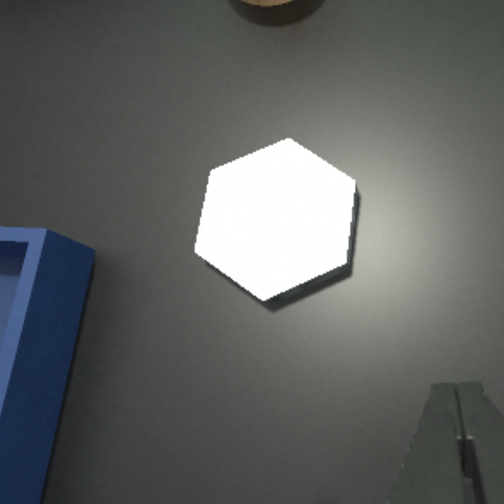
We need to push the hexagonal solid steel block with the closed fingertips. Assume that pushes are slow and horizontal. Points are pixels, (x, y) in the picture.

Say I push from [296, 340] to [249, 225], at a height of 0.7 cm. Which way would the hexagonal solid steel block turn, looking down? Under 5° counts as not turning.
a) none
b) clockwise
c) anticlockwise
b
